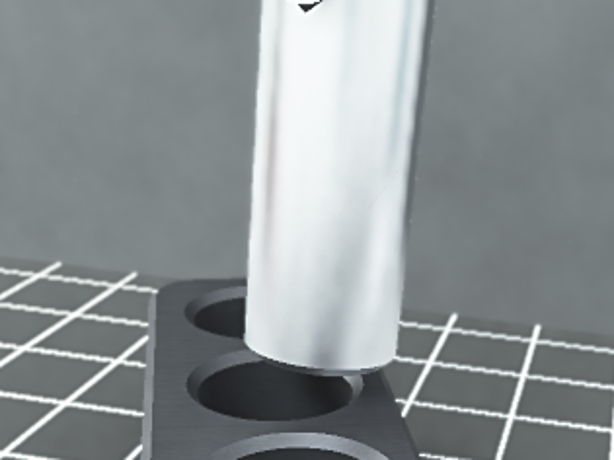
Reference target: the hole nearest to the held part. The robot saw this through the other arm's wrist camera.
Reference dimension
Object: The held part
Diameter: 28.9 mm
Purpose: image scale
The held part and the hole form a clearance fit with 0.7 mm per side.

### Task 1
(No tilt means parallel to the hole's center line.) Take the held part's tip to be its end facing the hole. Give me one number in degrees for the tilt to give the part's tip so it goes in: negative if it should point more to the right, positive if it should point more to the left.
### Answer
-5°
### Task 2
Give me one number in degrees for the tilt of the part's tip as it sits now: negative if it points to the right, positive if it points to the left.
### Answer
+5°
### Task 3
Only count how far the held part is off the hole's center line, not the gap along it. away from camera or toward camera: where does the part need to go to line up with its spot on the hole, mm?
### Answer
away from camera, 2.8 mm
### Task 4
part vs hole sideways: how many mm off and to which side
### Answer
8.6 mm, right
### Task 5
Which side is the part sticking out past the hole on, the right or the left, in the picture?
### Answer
right
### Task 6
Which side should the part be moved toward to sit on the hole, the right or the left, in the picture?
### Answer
left
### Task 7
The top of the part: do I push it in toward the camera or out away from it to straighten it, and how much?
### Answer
In toward the camera, 6 degrees
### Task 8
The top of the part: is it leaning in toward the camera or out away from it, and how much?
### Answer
Out away from the camera, 6 degrees
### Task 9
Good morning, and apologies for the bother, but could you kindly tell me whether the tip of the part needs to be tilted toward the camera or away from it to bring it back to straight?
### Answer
Away
